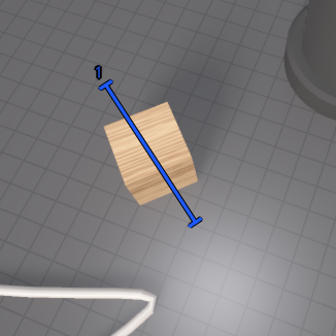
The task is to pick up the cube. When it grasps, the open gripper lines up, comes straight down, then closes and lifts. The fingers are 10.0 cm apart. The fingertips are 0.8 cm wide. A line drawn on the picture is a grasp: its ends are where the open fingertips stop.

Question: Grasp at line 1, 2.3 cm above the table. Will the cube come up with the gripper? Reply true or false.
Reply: true
